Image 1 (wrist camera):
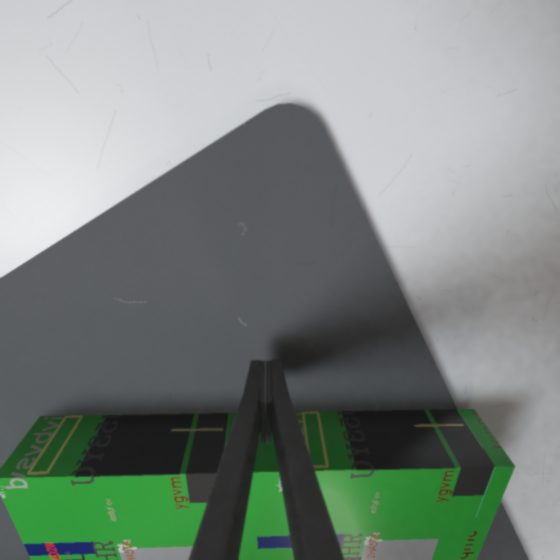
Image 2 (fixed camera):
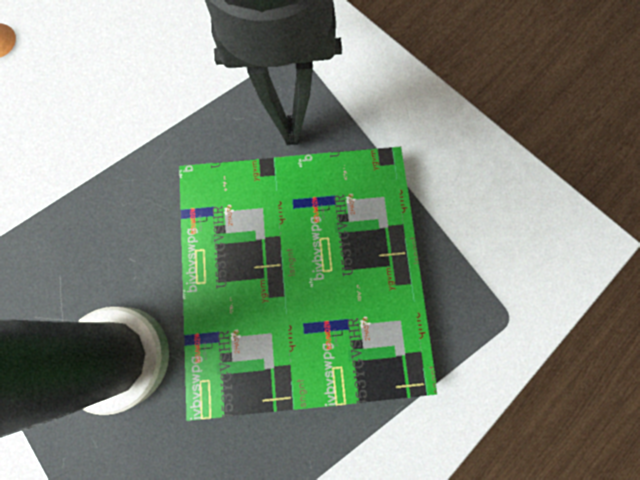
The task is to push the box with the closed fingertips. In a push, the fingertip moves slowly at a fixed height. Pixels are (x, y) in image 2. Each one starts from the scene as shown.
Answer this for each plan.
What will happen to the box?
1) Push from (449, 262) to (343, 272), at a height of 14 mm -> It slides along with almost no turn.
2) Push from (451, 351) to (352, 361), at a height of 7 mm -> It slides, and turns clockwise by about 20° (seen from above).
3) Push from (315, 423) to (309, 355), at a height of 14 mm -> It slides along with almost no turn.
